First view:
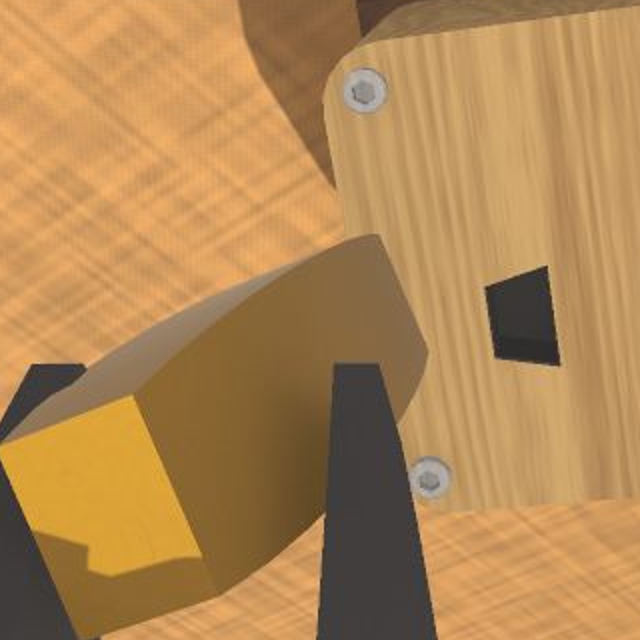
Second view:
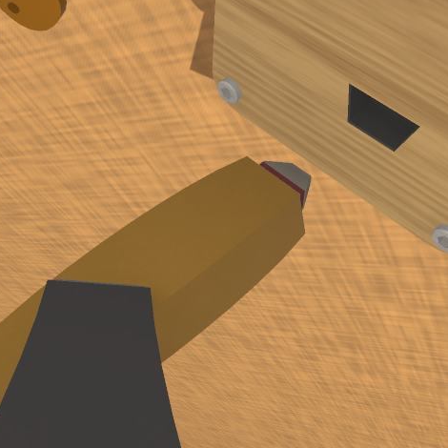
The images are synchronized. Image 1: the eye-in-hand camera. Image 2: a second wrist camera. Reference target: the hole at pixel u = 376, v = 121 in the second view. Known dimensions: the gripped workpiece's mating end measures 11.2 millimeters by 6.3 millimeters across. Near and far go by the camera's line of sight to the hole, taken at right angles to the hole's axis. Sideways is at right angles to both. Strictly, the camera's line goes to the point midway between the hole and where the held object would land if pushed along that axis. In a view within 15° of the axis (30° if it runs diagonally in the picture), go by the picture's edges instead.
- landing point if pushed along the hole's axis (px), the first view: (384, 277)
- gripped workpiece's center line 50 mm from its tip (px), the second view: (77, 342)
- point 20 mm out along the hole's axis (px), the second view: (302, 194)
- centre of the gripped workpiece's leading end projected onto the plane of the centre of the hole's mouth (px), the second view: (322, 156)
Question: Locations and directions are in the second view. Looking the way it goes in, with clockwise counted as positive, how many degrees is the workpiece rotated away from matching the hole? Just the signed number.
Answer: -16
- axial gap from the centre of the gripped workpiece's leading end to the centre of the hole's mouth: 6.1 mm
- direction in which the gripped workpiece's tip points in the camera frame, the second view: [0.78, -0.56, 0.27]
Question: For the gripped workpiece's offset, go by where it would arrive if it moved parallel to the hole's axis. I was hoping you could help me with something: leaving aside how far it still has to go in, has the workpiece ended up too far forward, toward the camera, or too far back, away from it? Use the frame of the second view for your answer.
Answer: back
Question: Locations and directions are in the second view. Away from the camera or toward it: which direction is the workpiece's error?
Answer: Away from the camera.
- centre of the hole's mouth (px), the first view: (521, 319)
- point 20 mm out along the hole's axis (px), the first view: (514, 392)
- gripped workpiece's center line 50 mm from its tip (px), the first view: (197, 445)
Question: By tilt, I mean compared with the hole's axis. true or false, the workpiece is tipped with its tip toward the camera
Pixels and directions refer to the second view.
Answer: true
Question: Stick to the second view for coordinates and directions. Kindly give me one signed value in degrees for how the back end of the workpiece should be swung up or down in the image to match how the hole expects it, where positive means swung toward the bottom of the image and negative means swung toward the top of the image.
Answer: +7°
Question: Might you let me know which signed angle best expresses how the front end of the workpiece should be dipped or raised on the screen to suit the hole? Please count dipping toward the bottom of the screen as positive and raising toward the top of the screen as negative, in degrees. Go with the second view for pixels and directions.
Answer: -7°
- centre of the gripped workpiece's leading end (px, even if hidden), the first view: (377, 295)
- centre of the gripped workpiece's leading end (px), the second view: (302, 174)
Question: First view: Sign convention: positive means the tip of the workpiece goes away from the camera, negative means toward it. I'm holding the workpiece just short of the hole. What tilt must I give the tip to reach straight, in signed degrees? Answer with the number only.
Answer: -6
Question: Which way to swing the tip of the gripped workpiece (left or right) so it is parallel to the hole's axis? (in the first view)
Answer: left
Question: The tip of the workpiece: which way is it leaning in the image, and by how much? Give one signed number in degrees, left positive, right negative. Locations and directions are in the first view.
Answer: -9°
